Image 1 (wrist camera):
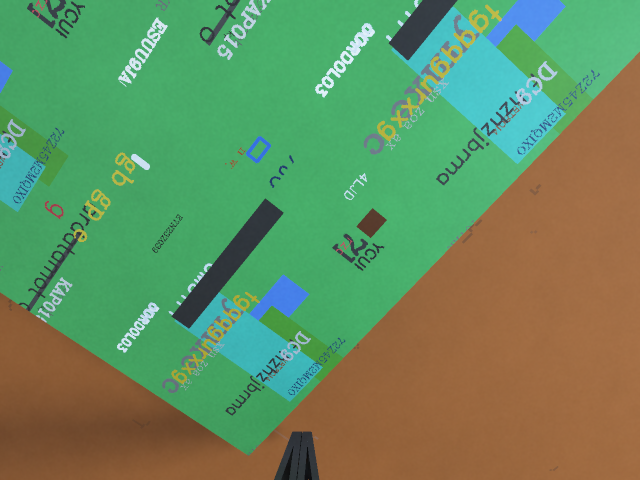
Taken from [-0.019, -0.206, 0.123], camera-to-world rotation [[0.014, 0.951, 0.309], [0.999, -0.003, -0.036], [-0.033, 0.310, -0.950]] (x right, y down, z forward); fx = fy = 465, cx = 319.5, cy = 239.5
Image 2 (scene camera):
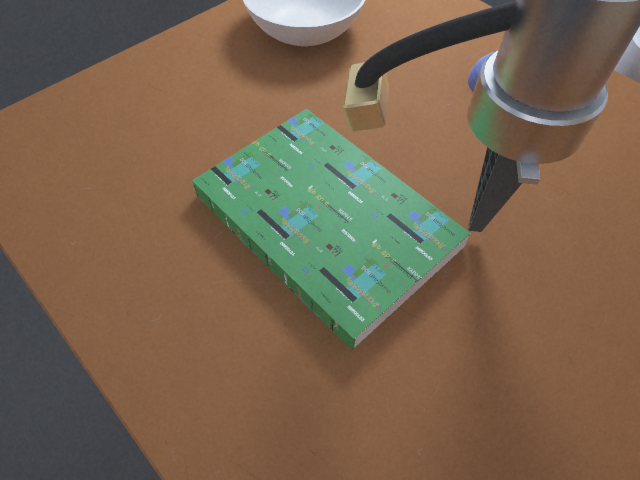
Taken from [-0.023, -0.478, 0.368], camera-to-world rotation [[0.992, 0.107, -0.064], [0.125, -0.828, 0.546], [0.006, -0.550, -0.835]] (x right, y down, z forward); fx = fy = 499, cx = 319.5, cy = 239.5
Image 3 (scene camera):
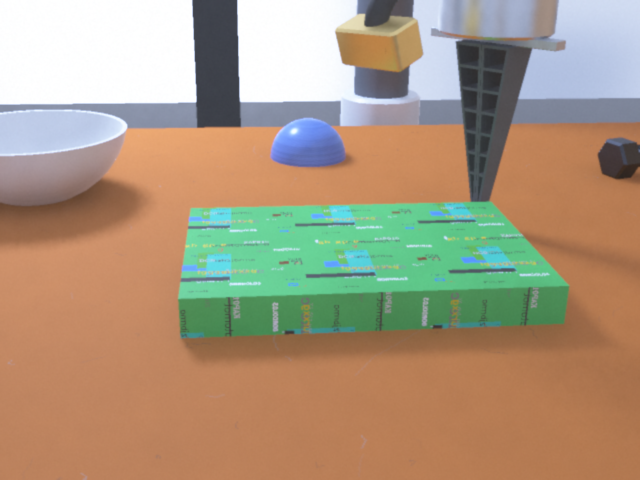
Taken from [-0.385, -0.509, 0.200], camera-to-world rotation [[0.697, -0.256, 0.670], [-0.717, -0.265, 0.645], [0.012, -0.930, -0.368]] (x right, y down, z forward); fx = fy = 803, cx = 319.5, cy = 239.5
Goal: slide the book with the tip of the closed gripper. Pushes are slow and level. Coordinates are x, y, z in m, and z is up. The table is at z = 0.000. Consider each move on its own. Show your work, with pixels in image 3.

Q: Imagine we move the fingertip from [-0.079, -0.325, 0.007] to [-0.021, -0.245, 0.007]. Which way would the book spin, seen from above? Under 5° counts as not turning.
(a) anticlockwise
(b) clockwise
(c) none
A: Center of mass: [358, 260]
Path: [481, 347] to [423, 267]
Looking along the push, its line passes 0.039 m right of the center of mass.
Pushing on the right turns it counterclockwise.
Answer: a

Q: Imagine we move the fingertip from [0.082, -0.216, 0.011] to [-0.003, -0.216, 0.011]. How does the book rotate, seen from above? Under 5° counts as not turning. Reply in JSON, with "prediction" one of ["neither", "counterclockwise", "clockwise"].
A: Center of mass: [358, 260]
Path: [479, 210] to [403, 241]
Looking along the push, its line passes 0.001 m right of the center of mass.
The fingertip meets that side 50° from head-on, so it slides along it, and the force ends up left of the center of mass.
That turns it clockwise.
Answer: {"prediction": "clockwise"}

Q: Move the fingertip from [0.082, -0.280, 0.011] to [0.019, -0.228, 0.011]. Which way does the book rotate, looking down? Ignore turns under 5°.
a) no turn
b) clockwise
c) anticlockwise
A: Center of mass: [358, 260]
Path: [561, 234] to [439, 237]
Looking along the push, its line passes 0.034 m right of the center of mass.
Pushing on the right turns it counterclockwise.
Answer: c

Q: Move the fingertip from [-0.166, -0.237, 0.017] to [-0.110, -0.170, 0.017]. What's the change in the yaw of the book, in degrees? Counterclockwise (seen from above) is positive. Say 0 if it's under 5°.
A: Center of mass: [358, 260]
Path: [227, 327] to [228, 257]
Looking along the push, its line passes 0.078 m left of the center of mass.
Pushing on the left turns it clockwise.
Answer: -26
